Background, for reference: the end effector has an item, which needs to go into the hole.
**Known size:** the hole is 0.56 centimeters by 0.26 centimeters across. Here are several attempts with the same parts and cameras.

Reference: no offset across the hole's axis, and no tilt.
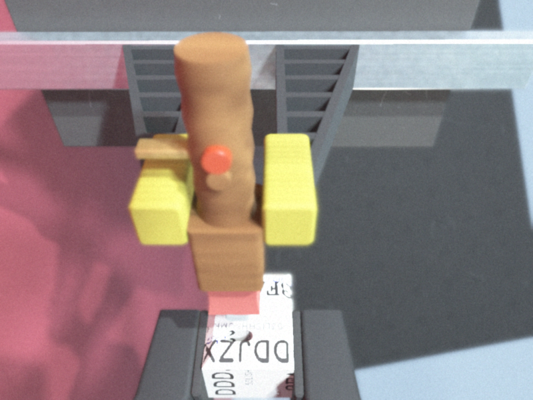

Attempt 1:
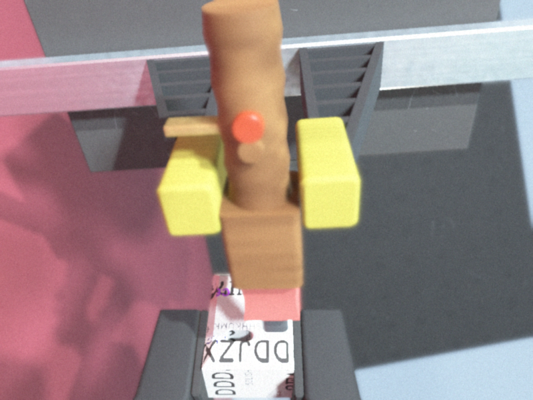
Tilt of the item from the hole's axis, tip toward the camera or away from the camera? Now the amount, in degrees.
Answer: 7 deg toward
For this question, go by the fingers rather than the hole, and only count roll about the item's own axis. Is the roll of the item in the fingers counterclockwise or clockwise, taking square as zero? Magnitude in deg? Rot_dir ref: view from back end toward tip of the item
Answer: 2 deg clockwise

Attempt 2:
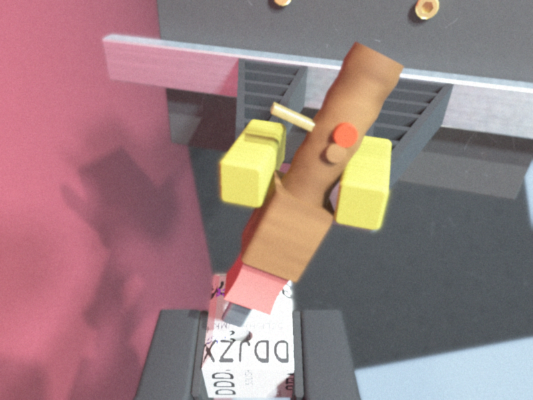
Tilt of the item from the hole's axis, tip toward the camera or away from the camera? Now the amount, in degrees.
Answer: 15 deg toward
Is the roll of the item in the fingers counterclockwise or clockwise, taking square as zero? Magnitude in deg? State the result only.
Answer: 17 deg counterclockwise

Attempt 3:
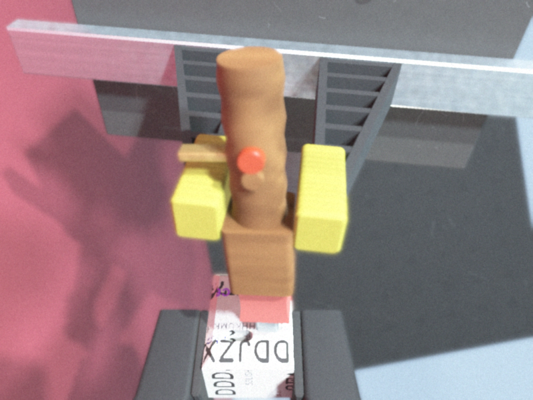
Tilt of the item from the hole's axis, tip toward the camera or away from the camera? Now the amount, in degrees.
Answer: 6 deg toward
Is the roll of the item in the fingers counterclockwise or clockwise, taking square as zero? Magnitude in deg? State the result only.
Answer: 1 deg counterclockwise
